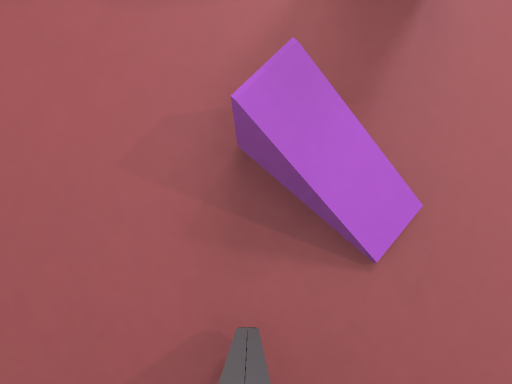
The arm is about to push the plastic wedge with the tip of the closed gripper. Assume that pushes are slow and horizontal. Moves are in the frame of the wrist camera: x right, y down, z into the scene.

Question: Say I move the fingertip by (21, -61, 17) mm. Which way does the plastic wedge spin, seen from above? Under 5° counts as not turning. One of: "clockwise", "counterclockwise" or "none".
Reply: none

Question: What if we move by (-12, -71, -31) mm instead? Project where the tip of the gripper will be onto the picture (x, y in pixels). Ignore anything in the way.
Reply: (194, 90)
